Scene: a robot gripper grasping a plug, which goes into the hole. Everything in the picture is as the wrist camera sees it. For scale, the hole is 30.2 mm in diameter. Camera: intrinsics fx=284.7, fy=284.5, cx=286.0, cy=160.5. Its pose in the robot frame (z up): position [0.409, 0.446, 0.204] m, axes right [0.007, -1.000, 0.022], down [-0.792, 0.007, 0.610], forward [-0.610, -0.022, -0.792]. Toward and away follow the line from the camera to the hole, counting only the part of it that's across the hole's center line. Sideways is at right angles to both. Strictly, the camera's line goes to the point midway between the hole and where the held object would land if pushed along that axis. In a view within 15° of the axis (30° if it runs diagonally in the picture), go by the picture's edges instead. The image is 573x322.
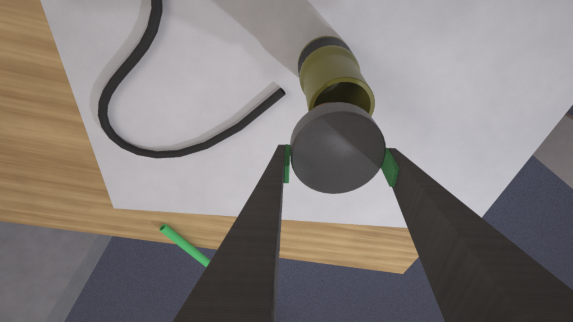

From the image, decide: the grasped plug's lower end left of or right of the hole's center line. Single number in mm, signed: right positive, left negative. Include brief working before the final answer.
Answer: Leading end at (328, 125), hole at (341, 109)
Gap along the axis ≈ 2.9 mm
Pushed straight in, it lands at (327, 122)
Its miss has a component of 17.5 px left
Scale that way ≈ 1.91 px/mm
Offset = 17.5 / 1.91 = 9.2 mm
=> -9.2
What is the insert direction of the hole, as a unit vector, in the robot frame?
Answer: [0.00, 0.00, -1.00]
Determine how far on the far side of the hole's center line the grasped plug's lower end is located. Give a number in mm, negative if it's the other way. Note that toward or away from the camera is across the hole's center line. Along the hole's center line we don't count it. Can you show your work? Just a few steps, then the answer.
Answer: Leading end at (328, 125), hole at (341, 109)
Gap along the axis ≈ 2.9 mm
Pushed straight in, it lands at (327, 122)
Its miss has a component of 7.9 px farther from the camera
Scale that way ≈ 1.62 px/mm
Offset = 7.9 / 1.62 = 4.9 mm
=> 4.9
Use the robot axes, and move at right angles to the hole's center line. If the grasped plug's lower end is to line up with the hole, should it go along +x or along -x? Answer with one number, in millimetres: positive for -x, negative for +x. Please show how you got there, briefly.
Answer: Move right ≈ 9.1 mm, along [0.37, -0.93, 0.00]
Move farther from the camera ≈ -4.9 mm, along [-0.93, -0.37, 0.00]
x: 9.1 × 0.37 + -4.9 × -0.93 = 7.9 mm
=> -7.9
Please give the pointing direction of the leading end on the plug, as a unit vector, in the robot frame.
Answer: [-0.11, -0.02, -0.99]
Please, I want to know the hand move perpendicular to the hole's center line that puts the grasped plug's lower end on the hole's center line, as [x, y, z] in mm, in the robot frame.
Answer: [7.9, -6.7, 0.0]
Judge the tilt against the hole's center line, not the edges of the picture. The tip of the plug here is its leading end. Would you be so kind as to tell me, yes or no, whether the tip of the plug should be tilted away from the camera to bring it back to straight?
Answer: No
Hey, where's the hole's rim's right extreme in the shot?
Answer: (370, 99)
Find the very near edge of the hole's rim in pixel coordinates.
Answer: (334, 83)
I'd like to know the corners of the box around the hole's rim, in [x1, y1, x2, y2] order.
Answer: [313, 81, 370, 133]
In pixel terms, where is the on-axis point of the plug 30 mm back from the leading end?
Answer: (336, 152)
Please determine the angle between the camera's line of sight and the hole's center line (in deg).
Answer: 30°
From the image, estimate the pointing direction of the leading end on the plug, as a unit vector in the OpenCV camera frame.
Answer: [0.00, -0.52, 0.86]
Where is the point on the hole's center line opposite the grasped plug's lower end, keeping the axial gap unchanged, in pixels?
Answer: (342, 111)
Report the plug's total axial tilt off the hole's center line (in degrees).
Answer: 7°
